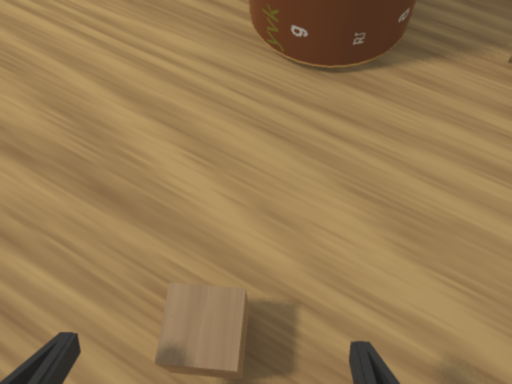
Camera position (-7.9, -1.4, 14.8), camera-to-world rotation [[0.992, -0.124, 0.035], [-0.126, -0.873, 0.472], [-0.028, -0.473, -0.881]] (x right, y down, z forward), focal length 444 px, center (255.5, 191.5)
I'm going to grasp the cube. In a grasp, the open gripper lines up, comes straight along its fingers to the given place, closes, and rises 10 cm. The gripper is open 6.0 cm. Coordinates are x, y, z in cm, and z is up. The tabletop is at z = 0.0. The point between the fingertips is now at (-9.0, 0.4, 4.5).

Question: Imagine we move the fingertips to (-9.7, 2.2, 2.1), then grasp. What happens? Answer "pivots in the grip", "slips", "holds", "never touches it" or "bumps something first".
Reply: holds

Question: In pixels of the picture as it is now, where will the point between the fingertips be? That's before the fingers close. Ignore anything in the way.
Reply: (191, 299)

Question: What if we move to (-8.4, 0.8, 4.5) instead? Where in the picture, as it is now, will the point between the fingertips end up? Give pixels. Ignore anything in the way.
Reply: (234, 324)

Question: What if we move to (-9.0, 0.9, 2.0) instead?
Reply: (221, 343)

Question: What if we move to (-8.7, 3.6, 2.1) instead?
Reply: (221, 250)

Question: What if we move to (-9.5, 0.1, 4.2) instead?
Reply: (192, 367)
